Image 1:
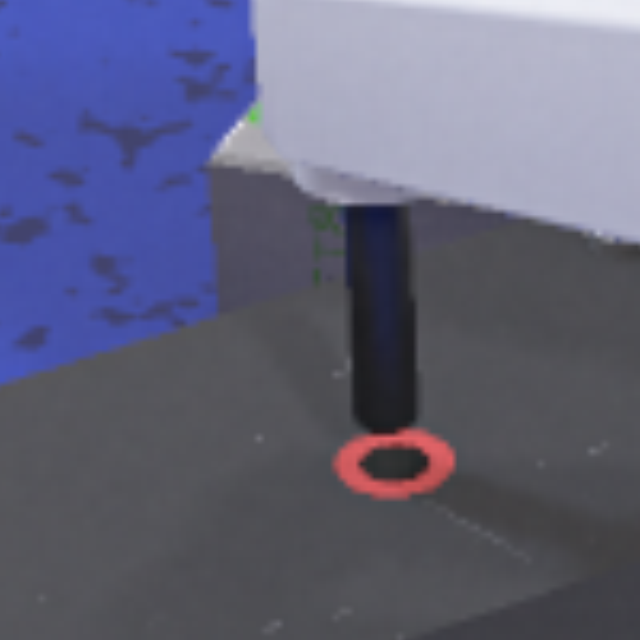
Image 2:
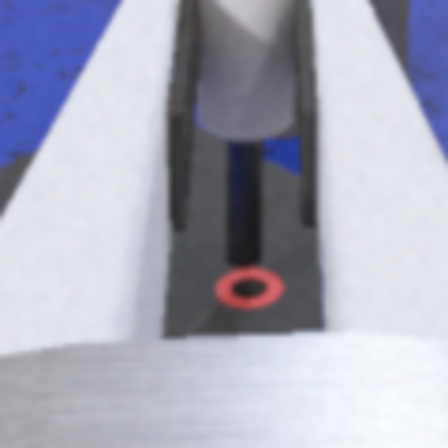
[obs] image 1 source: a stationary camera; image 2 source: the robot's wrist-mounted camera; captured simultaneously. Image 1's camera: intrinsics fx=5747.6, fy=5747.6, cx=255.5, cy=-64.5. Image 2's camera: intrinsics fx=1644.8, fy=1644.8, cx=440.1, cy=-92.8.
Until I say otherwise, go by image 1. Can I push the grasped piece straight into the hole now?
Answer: Yes. It's lined up and straight, so slide it straight in.
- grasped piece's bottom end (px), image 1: (386, 424)
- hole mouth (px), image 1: (395, 463)
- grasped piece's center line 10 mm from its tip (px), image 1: (380, 281)
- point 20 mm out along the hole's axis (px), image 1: (379, 180)
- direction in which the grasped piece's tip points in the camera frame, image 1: [0.05, 0.89, 0.45]
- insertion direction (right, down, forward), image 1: [0.06, 0.88, 0.47]
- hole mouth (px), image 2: (248, 288)
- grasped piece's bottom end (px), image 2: (243, 263)
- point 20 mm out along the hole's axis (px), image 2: (246, 127)
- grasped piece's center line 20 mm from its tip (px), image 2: (246, 99)
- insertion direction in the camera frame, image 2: [-0.03, 0.93, 0.36]
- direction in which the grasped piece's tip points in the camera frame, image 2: [-0.05, 0.93, 0.36]
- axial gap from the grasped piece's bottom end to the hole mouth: 3 mm
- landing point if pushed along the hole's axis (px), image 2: (244, 287)
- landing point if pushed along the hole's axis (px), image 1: (389, 467)
